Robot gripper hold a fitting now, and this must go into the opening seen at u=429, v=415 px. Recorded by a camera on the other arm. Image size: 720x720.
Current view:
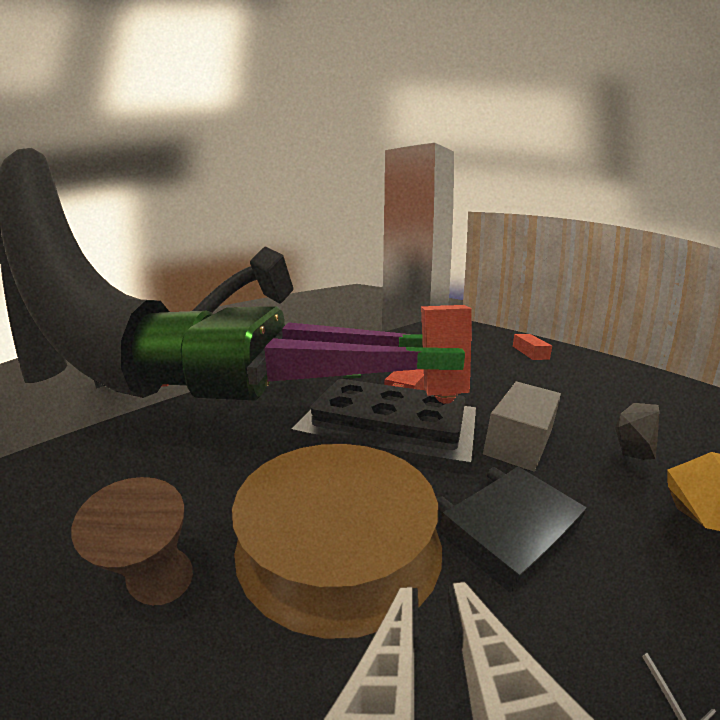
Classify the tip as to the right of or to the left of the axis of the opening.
Right
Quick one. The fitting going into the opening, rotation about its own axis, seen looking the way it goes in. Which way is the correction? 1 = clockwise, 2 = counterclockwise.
1
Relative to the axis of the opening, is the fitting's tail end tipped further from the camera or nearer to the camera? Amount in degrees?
4 degrees further
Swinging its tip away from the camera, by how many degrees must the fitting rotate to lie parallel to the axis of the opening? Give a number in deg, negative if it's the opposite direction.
4
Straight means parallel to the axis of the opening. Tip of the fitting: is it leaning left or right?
Right.
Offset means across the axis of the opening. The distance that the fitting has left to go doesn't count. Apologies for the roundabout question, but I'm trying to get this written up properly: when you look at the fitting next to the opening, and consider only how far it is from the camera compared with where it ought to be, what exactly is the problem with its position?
It's too far from the camera
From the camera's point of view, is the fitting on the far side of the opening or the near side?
The far side
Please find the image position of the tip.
[446, 401]
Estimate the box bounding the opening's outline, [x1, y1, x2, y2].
[416, 409, 442, 422]
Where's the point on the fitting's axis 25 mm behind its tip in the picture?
[446, 367]
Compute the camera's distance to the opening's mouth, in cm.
25.4 cm
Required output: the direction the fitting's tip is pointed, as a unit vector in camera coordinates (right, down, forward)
[0.06, 0.96, 0.27]
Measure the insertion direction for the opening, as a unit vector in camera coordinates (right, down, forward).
[-0.01, 0.93, 0.36]
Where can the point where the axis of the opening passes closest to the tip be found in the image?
[430, 401]
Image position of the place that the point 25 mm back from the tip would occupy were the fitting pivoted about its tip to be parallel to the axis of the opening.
[449, 368]
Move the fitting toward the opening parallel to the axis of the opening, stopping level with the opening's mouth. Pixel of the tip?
[444, 414]
